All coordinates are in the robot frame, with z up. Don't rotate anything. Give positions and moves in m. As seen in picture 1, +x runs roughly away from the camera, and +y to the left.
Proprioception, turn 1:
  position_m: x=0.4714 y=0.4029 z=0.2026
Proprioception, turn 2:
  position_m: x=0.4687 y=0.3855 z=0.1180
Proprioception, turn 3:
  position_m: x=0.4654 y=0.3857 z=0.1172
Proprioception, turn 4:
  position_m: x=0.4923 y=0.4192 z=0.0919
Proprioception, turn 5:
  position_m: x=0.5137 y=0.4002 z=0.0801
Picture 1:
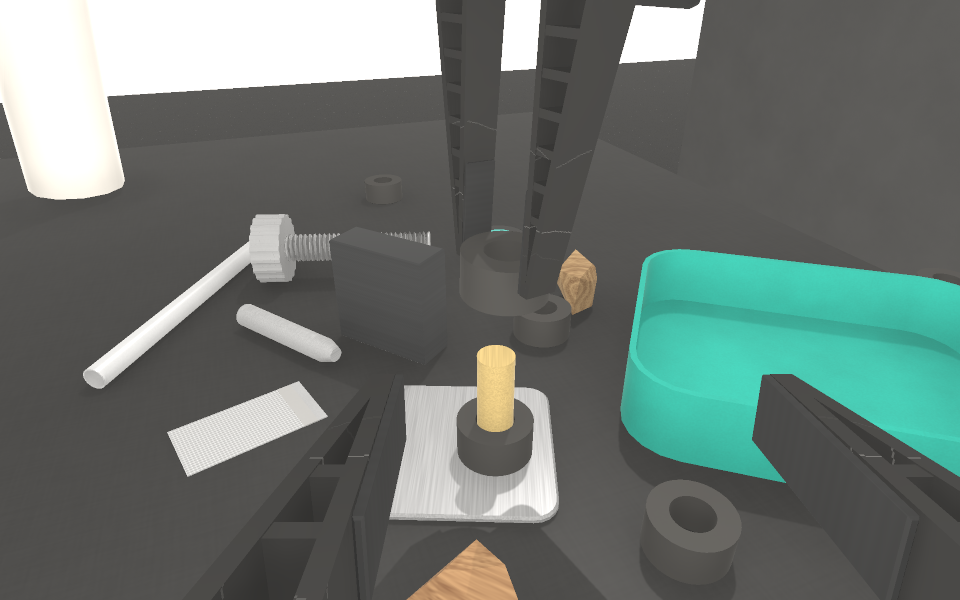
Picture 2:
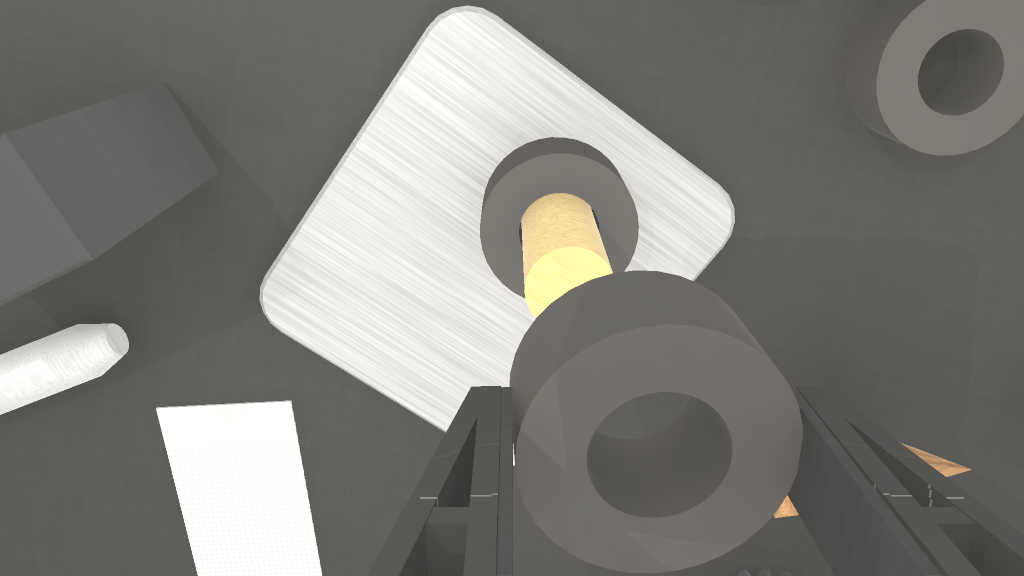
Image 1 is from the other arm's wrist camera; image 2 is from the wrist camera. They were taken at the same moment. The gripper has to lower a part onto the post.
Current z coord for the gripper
0.0801 m
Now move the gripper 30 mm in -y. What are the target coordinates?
x=0.5137 y=0.3702 z=0.0801
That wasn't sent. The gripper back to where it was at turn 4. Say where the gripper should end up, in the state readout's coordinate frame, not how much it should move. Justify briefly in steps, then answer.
Now at x=0.5137 y=0.4002 z=0.0801
Move by x=-0.0214 y=0.0190 z=0.0118
x: 0.5137 - 0.0214 = 0.4923
y: 0.4002 + 0.0190 = 0.4192
z: 0.0801 + 0.0118 = 0.0919
Answer: x=0.4923 y=0.4192 z=0.0919
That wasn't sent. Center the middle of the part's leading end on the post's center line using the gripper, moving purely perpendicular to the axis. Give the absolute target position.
x=0.5184 y=0.4025 z=0.0801
